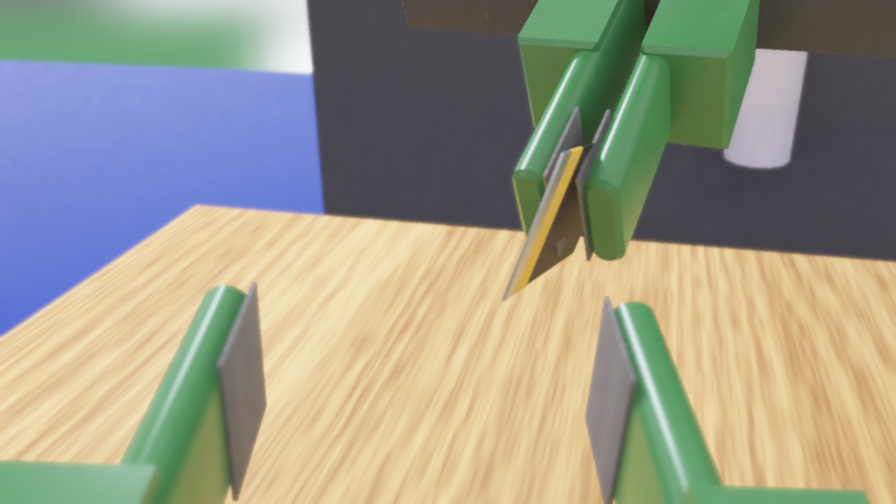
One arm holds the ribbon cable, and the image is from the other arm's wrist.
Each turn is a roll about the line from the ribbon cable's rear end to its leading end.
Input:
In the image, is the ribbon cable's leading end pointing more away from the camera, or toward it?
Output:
Toward
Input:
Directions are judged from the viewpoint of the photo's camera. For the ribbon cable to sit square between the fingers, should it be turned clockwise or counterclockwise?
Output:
Counterclockwise
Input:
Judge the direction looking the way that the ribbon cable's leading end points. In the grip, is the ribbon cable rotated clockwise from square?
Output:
No
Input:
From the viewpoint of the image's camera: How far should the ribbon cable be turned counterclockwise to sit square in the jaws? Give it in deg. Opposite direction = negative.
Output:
17
